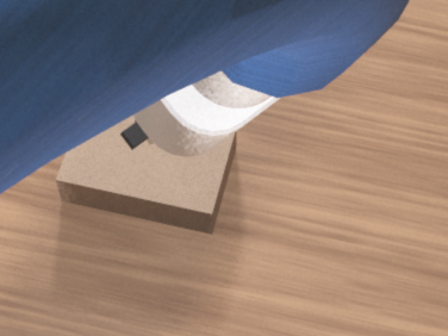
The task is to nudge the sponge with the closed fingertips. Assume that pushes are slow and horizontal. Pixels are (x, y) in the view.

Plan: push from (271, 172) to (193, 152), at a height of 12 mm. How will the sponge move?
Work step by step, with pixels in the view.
In the view, it goes mostly left.
The center of mass is at (148, 163).
The push's line passes above the center of mass.
Pushing left, above the center of mass, turns it counterclockwise.
Answer: It slides, and turns counterclockwise by about 10° (seen from above).
